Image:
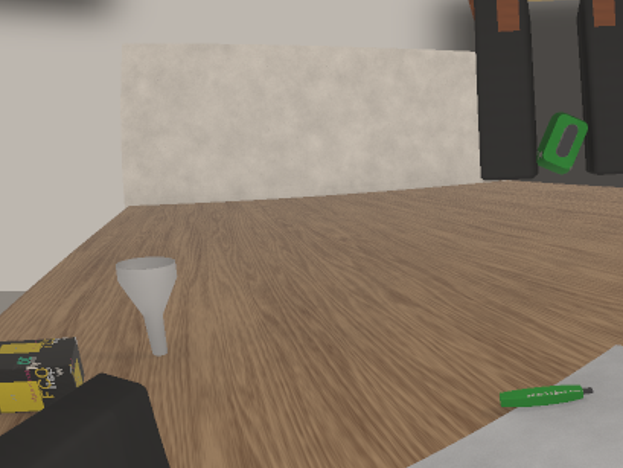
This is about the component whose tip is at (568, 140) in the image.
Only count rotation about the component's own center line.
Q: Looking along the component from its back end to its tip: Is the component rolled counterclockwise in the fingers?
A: Yes
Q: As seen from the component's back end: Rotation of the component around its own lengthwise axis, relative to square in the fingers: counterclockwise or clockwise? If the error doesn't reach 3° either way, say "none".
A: Counterclockwise
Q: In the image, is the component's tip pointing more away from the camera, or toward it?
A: Toward
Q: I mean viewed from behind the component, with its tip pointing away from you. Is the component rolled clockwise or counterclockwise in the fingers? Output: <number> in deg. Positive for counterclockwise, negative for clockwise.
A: 26
